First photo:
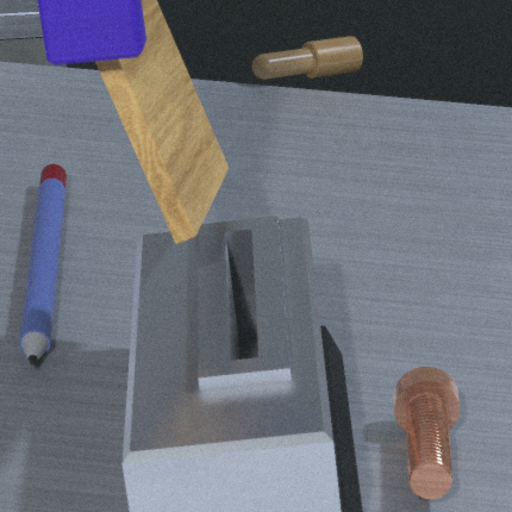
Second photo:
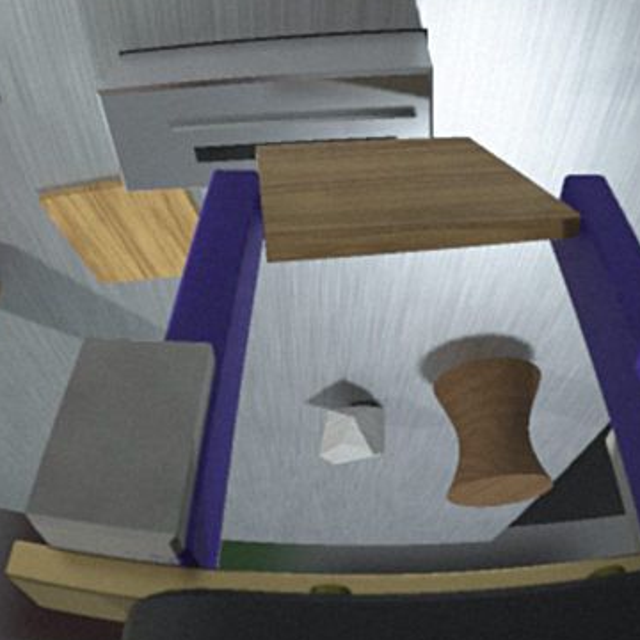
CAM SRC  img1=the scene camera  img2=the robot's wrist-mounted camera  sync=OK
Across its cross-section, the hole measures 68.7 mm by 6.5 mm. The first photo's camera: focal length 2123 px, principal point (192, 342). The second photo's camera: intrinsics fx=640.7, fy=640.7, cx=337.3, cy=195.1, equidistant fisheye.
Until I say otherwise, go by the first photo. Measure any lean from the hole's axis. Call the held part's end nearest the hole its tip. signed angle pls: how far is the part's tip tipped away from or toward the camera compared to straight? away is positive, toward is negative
-12°

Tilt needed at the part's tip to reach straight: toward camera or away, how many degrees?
Away, 12°

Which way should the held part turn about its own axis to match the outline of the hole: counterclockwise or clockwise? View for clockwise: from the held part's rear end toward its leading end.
counterclockwise

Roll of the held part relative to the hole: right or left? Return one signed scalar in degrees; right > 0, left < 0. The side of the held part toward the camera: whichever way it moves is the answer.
-4

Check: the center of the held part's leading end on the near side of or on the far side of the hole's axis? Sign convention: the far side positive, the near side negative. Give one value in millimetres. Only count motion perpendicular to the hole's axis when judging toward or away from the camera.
24.0

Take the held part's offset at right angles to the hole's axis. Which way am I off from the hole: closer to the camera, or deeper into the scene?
Deeper into the scene.

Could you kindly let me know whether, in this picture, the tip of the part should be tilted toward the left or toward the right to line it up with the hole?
The tip should be tilted toward the left.

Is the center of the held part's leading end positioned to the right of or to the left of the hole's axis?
left

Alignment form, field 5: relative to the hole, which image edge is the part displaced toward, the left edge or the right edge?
Left edge
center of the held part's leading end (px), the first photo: (204, 204)
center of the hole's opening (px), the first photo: (240, 290)
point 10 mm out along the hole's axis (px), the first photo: (235, 251)
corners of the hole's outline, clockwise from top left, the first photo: (225, 232), (251, 229), (258, 357), (228, 360)
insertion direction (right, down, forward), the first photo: [0.12, 0.89, 0.44]
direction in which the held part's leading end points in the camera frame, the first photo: [0.40, 0.89, 0.23]
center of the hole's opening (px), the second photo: (294, 149)
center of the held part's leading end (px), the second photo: (365, 147)
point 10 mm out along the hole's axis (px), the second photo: (292, 165)
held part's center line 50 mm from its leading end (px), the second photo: (404, 199)
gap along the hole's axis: 12.3 mm
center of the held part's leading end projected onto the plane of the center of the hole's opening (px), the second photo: (364, 127)
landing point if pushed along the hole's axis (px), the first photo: (210, 251)

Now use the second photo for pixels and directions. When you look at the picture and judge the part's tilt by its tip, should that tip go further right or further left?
The tip should go further right.

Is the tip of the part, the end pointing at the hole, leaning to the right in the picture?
No

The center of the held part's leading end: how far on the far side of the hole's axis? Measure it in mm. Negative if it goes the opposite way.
-10.1
